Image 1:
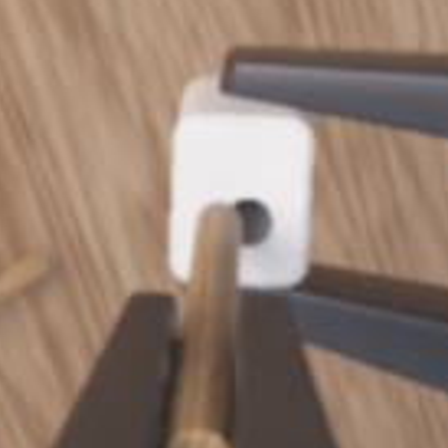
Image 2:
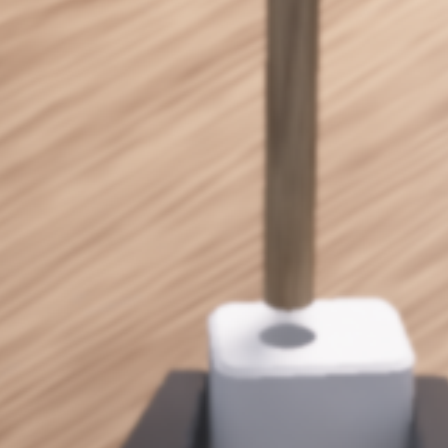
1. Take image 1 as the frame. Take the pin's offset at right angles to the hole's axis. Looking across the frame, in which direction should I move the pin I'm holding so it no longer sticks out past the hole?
To the right.
